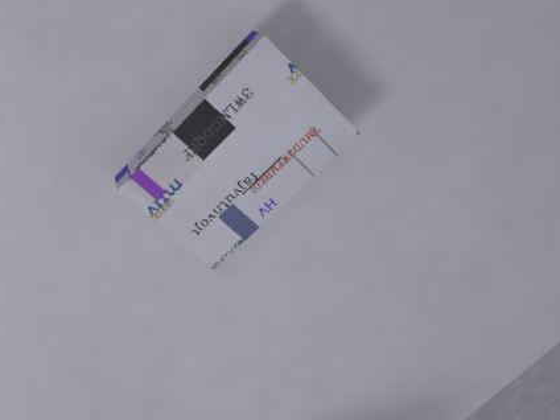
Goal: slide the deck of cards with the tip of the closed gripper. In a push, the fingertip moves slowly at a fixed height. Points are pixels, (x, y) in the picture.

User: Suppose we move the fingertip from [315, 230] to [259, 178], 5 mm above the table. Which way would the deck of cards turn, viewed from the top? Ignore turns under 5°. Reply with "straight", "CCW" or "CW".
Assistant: straight
